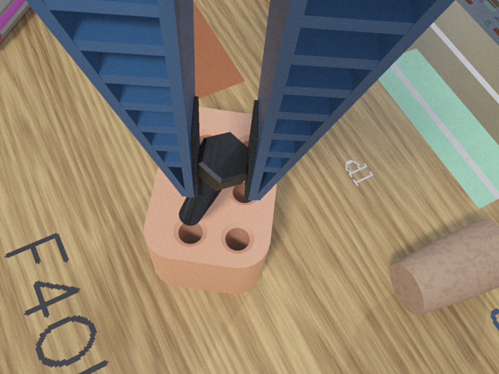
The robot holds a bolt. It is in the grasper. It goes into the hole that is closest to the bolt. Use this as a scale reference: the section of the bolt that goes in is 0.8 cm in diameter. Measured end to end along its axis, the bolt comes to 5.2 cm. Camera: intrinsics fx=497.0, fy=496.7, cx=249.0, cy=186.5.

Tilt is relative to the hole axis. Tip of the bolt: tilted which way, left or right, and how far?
11° to the left

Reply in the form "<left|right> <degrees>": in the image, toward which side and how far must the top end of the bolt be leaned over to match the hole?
left 11

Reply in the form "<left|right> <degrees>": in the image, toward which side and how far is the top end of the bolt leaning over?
right 11

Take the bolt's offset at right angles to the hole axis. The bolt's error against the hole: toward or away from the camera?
Away

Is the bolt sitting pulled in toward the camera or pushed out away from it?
Pushed out away from the camera, 1 mm.

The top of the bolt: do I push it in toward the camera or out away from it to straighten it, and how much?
Out away from the camera, 8 degrees

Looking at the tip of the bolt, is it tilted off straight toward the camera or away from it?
Away

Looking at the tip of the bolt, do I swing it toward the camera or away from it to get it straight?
Toward
